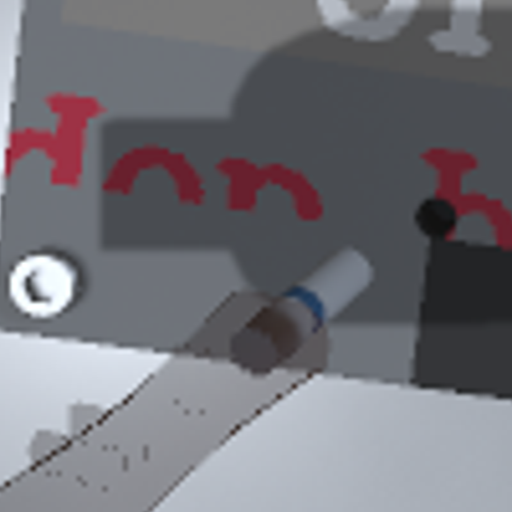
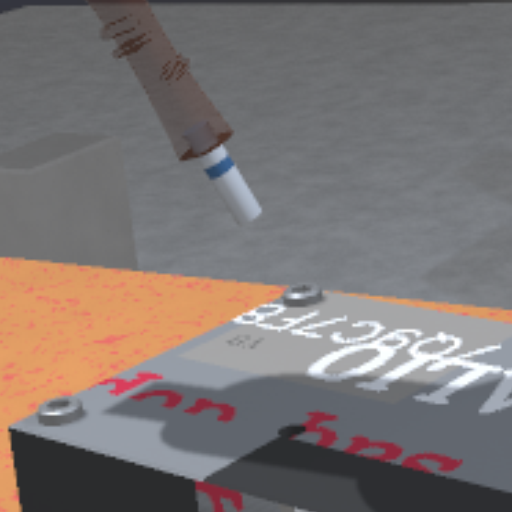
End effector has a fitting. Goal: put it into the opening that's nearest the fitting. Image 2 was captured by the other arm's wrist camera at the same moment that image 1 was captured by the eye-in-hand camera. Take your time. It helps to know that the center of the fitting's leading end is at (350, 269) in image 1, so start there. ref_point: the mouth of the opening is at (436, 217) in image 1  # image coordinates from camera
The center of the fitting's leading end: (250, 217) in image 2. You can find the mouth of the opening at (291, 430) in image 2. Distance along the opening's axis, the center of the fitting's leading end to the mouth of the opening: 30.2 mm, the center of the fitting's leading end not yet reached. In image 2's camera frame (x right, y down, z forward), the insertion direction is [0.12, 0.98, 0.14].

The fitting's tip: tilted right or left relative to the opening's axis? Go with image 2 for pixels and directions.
Right

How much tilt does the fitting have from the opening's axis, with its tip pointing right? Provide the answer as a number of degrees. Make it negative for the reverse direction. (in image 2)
23

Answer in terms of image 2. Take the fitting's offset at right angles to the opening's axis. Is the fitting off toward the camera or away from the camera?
away from the camera

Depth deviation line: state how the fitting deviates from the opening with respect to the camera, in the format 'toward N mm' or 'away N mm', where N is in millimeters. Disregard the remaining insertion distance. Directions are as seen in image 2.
away 1.6 mm
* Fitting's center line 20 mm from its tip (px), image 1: (213, 386)
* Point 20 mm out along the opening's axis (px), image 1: (403, 250)
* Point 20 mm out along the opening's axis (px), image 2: (274, 291)
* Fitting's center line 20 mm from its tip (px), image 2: (174, 94)
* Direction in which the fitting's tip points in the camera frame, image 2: [0.50, 0.85, 0.17]
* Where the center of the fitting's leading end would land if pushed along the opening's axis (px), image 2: (277, 428)
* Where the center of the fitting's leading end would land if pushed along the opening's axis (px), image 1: (409, 216)
